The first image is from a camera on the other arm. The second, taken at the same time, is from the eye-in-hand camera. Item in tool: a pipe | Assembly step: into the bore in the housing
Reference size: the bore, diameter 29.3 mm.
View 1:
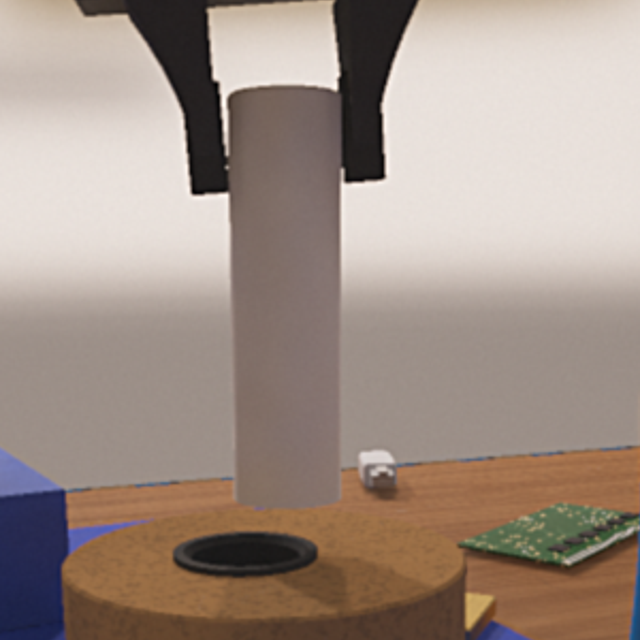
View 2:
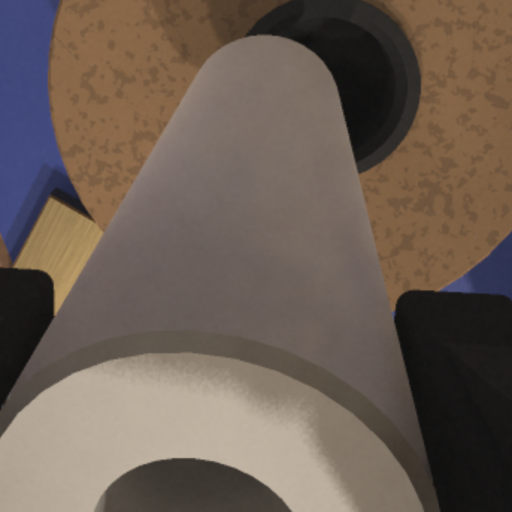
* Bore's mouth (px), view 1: [245, 549]
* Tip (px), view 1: [287, 497]
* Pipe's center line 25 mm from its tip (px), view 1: [286, 403]
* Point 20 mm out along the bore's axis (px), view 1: [243, 475]
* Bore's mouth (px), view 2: [322, 91]
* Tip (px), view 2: [263, 110]
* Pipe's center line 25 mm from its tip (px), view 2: [256, 151]
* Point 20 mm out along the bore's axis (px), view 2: [327, 115]
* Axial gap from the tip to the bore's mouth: 13 mm
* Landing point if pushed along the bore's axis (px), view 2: [264, 95]
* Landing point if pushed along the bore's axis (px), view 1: [288, 546]
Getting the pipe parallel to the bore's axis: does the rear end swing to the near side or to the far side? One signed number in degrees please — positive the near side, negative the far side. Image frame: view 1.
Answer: 1
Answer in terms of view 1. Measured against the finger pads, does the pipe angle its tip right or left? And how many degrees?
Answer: 4° left
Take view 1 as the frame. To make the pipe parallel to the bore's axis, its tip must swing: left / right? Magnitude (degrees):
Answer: 0°
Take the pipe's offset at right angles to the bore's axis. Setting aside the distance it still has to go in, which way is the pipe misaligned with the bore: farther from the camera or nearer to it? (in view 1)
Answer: Farther
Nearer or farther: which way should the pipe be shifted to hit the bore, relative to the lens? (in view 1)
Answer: Nearer
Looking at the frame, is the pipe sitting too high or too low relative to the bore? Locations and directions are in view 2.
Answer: Too low
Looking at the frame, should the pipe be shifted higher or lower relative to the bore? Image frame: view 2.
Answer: Higher
